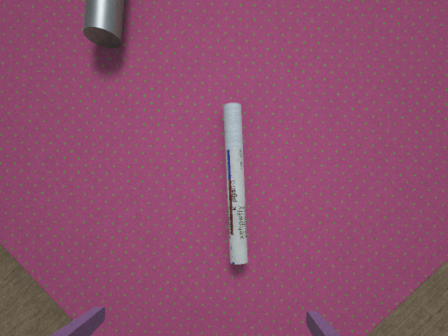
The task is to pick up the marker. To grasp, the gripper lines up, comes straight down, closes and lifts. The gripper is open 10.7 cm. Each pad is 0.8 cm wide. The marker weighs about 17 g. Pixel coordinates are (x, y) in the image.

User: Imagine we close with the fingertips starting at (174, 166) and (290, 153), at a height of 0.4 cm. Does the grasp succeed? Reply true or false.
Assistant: true
